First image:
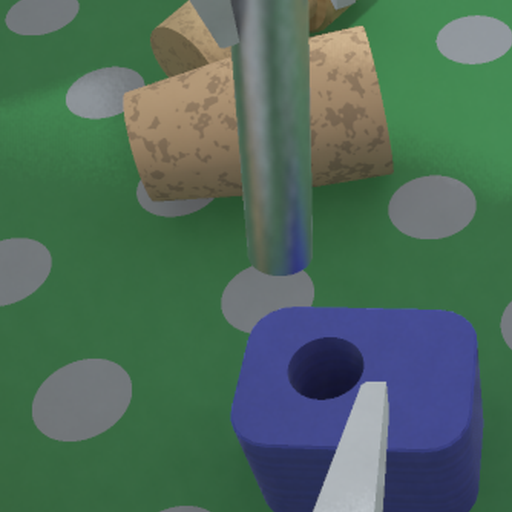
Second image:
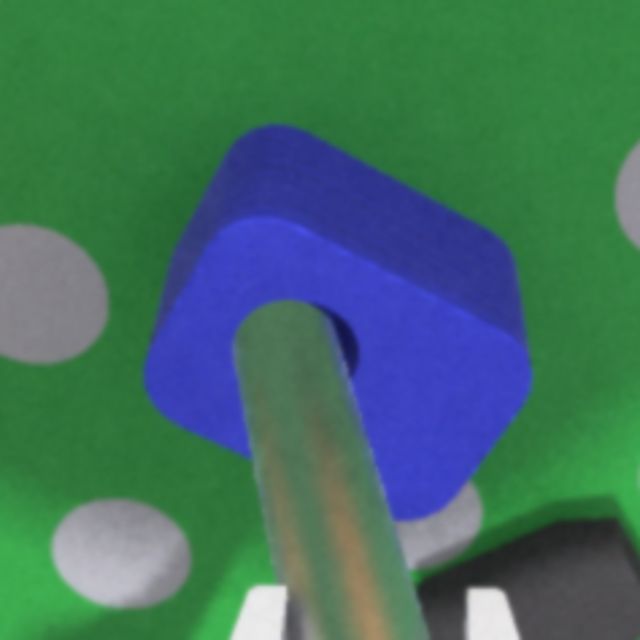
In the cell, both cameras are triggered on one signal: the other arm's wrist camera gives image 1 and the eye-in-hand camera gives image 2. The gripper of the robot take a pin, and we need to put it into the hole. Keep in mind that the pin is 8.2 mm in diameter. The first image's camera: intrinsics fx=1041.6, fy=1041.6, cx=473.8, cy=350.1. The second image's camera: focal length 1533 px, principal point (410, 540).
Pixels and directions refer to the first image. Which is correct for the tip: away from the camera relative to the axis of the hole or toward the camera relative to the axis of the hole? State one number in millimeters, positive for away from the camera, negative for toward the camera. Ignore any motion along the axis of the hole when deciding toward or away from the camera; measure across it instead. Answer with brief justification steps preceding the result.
The first image: tip at (280, 255), hole at (325, 367)
The second image: tip at (284, 345), hole at (301, 353)
Let g be the gap along the axis, d the offset away from the first image's camera, and s the offset to the right in the first image
s ≈ -1.6 mm
In the first image it looks 15.4 mm out along the axis: 0.6 g + 0.8 d + 0.01 s = 15.4
In the second image it looks -0.5 mm out along the axis: 0.5 g - 0.86 d + 0.02 s = -0.5
Solving: g = 14.1 mm, d = 8.7 mm
=> 8.7

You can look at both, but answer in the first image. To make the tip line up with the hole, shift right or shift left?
right

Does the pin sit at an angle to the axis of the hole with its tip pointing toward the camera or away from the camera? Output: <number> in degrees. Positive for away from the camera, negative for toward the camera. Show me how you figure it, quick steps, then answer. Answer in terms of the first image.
If it were straight, the pin would be seen about 43° from end-on
It's seen about 46° from end-on
Its back end leans 46 - 43 = 3° away from the camera, so its tip points toward the camera
=> -3

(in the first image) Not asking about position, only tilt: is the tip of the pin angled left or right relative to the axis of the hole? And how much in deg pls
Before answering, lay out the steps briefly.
Tip at (280, 255)
30 mm back along its center line: (270, 51)
If it were straight, that would be at (223, 65)
The difference has a component of 48.9 px right
At about 9.56 px/mm, that's 48.9 / 9.56 = 5.1 mm
Its back end leans asin(5.1 / 30) = 10° that way, so its tip points left
=> left, 10°
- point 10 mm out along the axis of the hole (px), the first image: (312, 322)
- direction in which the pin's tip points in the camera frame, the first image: [-0.10, 0.66, 0.75]
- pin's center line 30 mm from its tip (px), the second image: (342, 579)
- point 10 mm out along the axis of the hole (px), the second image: (295, 414)
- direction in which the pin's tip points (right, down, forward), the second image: [-0.19, -0.58, 0.79]
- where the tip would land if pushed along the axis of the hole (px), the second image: (293, 262)
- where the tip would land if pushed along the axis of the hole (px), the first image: (300, 322)

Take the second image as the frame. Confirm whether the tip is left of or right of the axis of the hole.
left

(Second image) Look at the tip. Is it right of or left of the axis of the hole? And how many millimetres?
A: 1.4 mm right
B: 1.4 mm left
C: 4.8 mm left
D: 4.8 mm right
B
